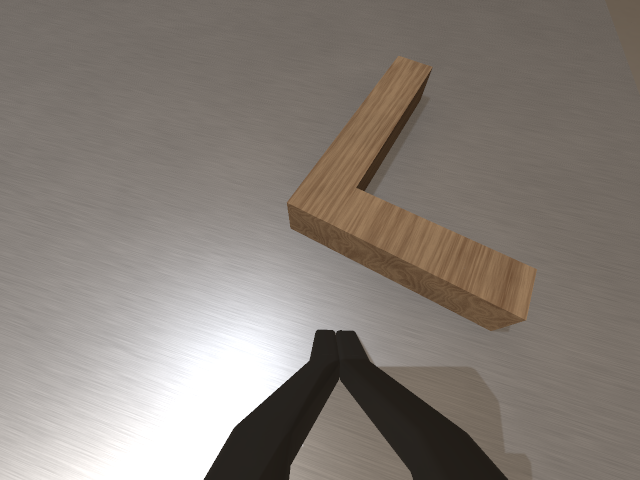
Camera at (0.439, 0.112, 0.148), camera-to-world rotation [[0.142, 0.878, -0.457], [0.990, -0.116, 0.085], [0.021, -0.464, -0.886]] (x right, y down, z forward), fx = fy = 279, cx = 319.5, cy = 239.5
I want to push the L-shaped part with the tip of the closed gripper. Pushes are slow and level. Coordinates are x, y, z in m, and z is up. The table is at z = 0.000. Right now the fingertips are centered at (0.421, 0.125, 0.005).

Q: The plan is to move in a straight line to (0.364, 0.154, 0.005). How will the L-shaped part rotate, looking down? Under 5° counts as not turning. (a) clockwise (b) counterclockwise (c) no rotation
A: c

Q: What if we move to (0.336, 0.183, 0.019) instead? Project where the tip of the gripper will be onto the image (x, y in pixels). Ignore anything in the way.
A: (408, 174)
